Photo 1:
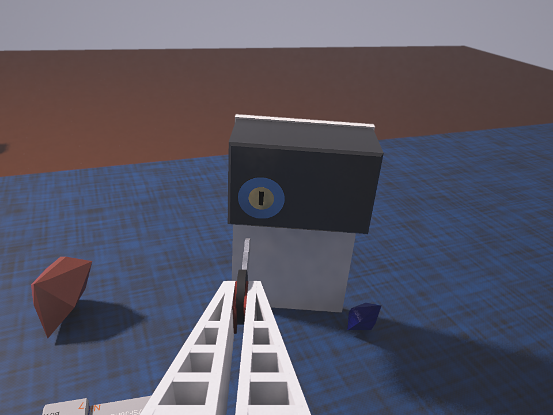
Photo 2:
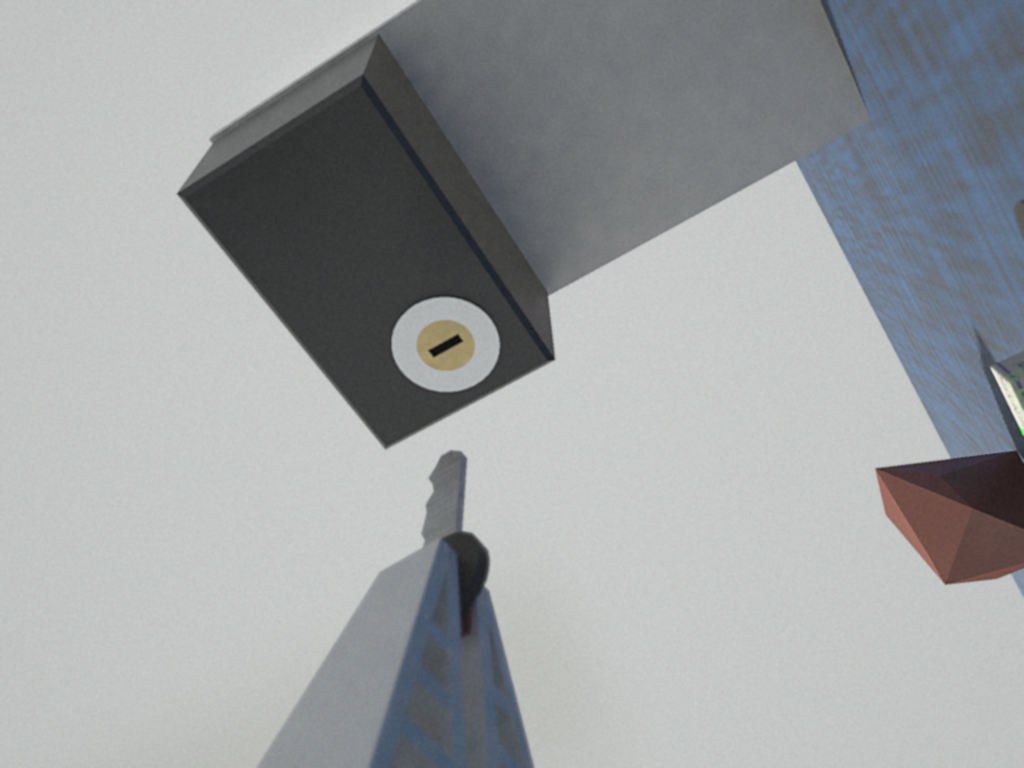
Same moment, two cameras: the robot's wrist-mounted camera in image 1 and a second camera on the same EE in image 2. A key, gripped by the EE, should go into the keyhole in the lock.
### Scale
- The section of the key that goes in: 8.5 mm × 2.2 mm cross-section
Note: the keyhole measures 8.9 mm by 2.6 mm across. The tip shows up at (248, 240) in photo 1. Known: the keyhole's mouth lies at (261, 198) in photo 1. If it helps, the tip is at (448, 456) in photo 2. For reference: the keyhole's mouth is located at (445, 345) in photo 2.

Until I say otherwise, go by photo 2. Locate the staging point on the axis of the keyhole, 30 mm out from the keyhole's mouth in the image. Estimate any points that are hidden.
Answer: (441, 410)
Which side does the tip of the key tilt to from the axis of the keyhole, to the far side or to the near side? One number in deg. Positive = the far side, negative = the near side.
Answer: 1
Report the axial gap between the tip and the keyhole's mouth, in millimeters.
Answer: 43.4 mm
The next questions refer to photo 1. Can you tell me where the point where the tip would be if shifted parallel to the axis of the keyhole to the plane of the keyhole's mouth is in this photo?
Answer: (254, 198)
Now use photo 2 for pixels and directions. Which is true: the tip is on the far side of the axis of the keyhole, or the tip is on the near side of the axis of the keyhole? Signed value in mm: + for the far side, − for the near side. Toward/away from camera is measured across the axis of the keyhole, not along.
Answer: 2.9
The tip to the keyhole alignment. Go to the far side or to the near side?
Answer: near side
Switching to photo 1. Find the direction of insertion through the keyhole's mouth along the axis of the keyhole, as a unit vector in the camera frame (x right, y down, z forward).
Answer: [0.03, -0.49, 0.87]
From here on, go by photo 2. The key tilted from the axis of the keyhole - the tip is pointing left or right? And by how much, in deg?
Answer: right, 1°
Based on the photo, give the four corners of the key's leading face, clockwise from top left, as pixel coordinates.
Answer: (440, 455), (450, 449), (456, 457), (447, 462)
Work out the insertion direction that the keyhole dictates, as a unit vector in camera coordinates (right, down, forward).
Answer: [-0.02, -0.51, 0.86]
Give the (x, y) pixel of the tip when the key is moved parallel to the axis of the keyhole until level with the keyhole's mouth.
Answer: (454, 356)
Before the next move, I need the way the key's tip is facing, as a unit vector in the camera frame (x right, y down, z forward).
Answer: [0.00, -0.49, 0.87]
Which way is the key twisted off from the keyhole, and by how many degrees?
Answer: Counterclockwise, 4°
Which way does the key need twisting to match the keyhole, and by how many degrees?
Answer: Clockwise, 4°
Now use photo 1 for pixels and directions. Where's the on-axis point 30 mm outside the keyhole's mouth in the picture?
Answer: (257, 226)
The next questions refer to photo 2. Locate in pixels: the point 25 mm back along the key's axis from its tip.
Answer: (441, 527)
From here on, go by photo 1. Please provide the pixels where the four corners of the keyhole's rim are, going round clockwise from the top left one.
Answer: (259, 191), (263, 191), (263, 205), (258, 205)
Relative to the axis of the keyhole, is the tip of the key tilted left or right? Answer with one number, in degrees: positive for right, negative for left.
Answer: -2
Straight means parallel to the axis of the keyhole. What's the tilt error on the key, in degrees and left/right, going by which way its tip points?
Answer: 2° left
